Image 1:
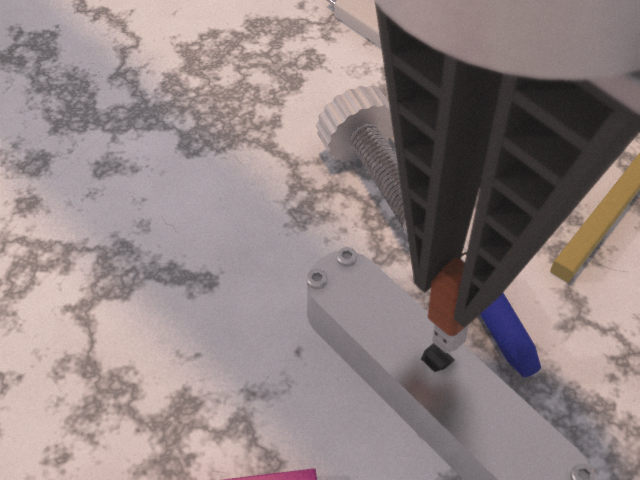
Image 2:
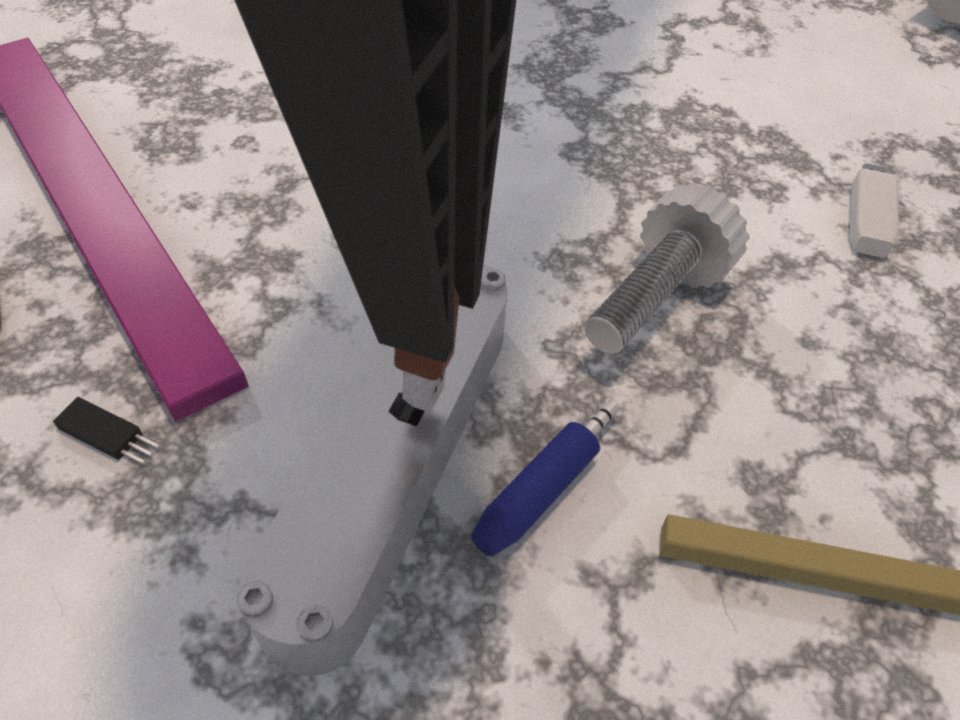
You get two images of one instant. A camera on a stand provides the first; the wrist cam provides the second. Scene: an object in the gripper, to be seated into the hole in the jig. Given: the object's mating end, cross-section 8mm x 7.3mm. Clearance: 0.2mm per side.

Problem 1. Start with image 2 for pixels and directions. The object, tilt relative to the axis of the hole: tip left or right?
Left
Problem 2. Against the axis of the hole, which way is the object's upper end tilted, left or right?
Right
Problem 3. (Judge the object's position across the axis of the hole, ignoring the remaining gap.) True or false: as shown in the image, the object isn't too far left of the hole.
True
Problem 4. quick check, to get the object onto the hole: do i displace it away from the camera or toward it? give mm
away from the camera, 1.5 mm
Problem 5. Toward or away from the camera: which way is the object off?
Toward the camera
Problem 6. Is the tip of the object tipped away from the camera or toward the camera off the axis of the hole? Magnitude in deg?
Toward, 4°
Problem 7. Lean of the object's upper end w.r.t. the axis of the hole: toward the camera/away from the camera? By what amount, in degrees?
Away, 4°
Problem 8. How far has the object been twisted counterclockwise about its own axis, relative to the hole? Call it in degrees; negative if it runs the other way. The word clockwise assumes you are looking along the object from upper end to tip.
+1
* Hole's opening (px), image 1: x=436, y=358
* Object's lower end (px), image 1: x=447, y=340
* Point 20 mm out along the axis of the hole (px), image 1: x=445, y=325
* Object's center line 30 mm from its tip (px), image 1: x=456, y=280
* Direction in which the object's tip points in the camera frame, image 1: [0.02, 0.64, 0.77]
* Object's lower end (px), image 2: x=422, y=395
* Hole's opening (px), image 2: x=408, y=407
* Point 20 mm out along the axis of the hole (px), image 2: x=405, y=353
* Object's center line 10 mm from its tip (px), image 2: x=424, y=365
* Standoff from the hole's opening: 6.5 mm
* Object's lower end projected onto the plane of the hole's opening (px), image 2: x=423, y=411
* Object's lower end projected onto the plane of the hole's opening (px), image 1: x=444, y=351
